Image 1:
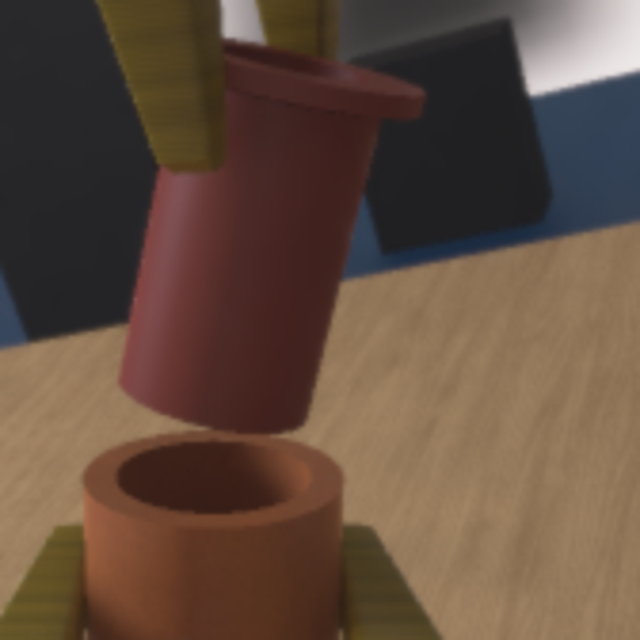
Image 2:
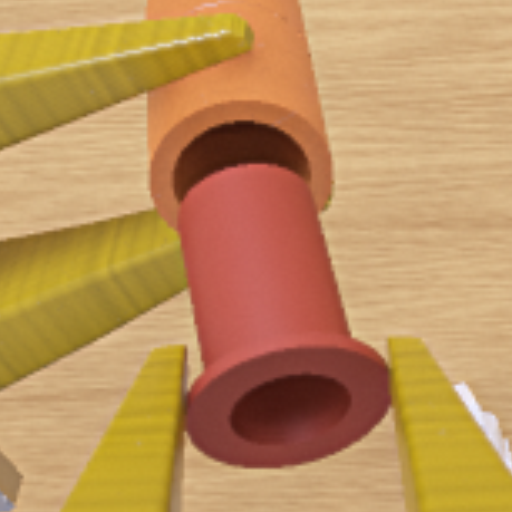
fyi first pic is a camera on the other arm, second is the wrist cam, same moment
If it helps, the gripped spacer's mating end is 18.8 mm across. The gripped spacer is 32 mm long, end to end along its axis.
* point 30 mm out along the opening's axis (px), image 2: (257, 321)
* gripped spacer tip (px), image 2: (246, 214)
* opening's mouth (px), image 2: (241, 179)
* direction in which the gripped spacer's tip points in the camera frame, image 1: [-0.21, 0.92, 0.34]
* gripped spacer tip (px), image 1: (213, 397)
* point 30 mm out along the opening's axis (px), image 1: (213, 172)
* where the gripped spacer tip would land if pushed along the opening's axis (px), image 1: (213, 474)
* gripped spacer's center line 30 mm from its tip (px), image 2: (286, 394)
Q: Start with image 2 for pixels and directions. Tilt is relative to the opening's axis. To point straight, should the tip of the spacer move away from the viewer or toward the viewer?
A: away
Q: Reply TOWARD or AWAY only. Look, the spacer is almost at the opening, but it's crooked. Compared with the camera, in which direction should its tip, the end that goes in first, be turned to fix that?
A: AWAY
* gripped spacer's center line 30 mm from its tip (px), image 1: (281, 89)
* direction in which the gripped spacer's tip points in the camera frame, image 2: [-0.18, -0.76, 0.62]
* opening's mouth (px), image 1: (213, 475)
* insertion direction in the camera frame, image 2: [-0.09, -0.64, 0.76]
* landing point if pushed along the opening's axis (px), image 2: (242, 179)
